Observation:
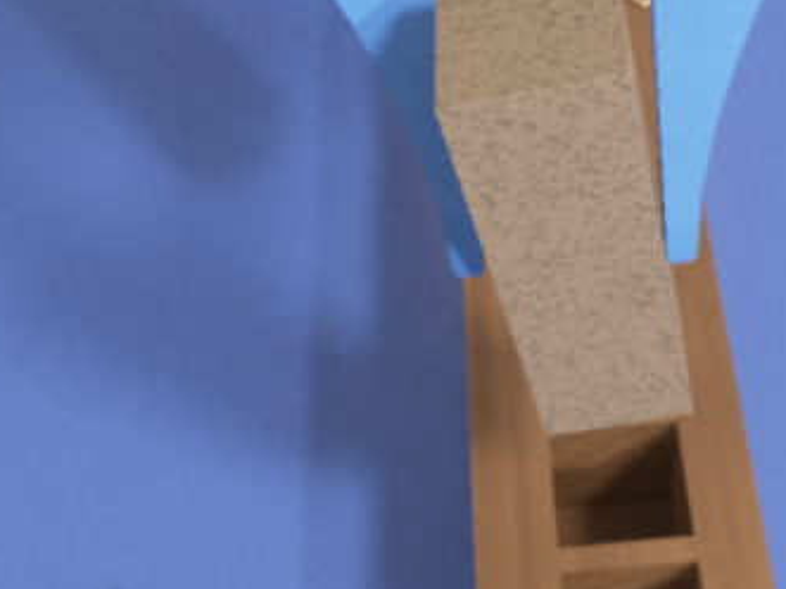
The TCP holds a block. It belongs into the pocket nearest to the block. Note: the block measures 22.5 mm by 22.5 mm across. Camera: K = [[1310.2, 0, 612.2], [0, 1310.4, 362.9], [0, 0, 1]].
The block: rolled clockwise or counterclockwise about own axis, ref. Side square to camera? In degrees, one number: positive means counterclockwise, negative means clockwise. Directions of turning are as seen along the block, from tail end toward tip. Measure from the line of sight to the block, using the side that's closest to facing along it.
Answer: -6.5
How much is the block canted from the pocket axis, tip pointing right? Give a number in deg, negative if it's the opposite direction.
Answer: 8.7
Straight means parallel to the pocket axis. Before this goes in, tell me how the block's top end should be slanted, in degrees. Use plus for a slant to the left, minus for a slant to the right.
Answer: -8.7°
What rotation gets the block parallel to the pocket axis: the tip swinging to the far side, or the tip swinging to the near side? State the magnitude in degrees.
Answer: Far side, 2.6°
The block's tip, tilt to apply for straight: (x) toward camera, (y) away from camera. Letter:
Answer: y
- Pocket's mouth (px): [619, 482]
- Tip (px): [614, 367]
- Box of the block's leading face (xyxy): [540, 301, 693, 436]
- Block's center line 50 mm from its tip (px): [553, 129]
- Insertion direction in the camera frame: [0.00, 0.58, 0.82]
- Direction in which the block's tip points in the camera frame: [0.16, 0.61, 0.78]
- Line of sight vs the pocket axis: 30.1°
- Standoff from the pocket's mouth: 35.5 mm
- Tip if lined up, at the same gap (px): [619, 368]
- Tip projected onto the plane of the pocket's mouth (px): [614, 481]
